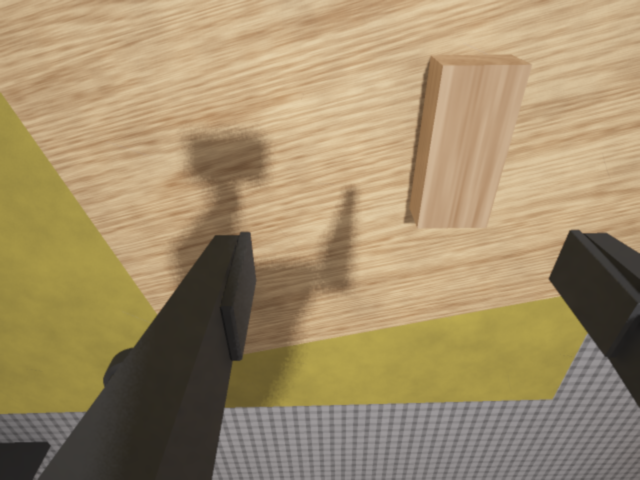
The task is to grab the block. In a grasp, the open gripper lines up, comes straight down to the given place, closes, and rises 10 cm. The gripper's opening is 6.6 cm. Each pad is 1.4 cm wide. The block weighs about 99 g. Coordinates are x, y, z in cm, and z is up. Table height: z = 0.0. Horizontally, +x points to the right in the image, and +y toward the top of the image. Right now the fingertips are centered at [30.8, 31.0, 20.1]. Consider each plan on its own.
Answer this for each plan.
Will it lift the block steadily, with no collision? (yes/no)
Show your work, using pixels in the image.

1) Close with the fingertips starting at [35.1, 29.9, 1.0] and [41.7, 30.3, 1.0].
Open fingertips: [415, 83] and [522, 76]
Their height above the table: 1.0 cm
Way in: clear.
The fingers overlap it by 2.0 cm from their tips.
Width at the pads: 5.0 cm
Once gripped, the pads press on it head-on.
Weight: about 99 g
Center of mass: [460, 147], 4.3 cm horizontally from the middle of where it's gripped
The pads can hold that.
Answer: yes

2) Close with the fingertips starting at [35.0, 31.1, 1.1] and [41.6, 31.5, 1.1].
Open fingertips: [417, 62] and [527, 55]
Their height above the table: 1.1 cm
Way in: clear.
The fingers overlap it by 1.8 cm from their tips.
Width at the pads: 5.0 cm
Once gripped, the pads press on it head-on.
Weight: about 99 g
Center of mass: [460, 147], 5.4 cm horizontally from the middle of where it's gripped
The pads can hold that.
Answer: yes

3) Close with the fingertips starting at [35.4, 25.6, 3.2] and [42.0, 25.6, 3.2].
Open fingertips: [418, 160] and [520, 160]
Their height above the table: 3.2 cm
Way in: clear.
Between the pads: nothing. They close 0.2 cm short of it.
Answer: no
